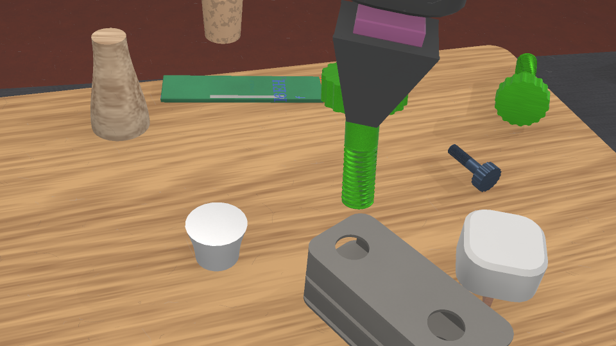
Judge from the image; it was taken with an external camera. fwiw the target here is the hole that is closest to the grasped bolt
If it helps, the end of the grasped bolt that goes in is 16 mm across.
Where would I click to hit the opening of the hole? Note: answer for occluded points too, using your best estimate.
(352, 247)

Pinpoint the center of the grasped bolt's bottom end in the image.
(357, 201)

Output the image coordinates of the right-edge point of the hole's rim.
(369, 249)

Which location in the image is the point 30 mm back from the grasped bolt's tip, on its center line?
(360, 146)

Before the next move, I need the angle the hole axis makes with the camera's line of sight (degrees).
44°

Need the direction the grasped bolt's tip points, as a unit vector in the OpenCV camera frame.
[-0.02, 0.87, 0.50]

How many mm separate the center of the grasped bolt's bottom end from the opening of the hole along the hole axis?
25.9 mm

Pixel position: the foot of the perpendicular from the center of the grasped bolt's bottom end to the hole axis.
(358, 209)

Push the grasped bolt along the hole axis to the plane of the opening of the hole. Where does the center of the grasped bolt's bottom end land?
(351, 238)

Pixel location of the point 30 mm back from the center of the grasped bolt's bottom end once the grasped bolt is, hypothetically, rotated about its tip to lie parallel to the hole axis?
(365, 153)

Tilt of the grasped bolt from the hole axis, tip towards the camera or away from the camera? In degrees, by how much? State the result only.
towards, 10°

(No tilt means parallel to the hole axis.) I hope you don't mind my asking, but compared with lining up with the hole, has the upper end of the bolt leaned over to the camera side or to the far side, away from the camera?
Far side

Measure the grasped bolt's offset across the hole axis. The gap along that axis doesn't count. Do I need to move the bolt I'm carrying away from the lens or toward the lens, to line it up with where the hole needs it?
I need to move it toward the lens.

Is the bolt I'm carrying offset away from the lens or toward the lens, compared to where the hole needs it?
It's offset away from the lens.

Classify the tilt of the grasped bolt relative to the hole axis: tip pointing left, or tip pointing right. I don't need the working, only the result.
right

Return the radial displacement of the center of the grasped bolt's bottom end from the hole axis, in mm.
5.9 mm
